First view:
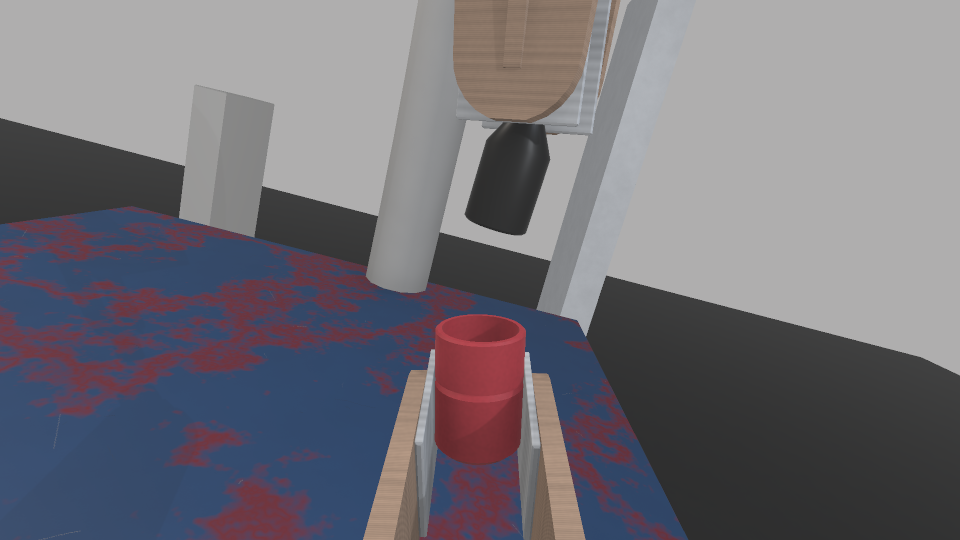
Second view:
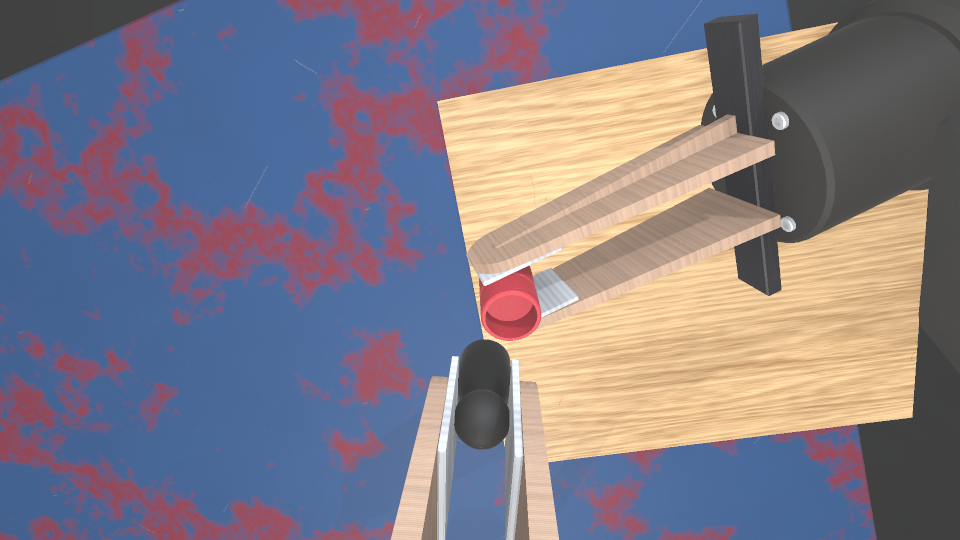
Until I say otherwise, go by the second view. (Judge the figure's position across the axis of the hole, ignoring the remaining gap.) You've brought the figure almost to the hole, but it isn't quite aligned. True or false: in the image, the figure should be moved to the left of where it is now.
False
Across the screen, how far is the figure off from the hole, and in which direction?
8.0 mm to the left
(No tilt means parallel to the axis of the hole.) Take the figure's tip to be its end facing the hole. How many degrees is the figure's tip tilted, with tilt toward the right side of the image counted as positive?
2°
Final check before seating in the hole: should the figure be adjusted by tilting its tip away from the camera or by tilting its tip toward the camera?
It should be adjusted by tilting its tip 15° toward the camera.
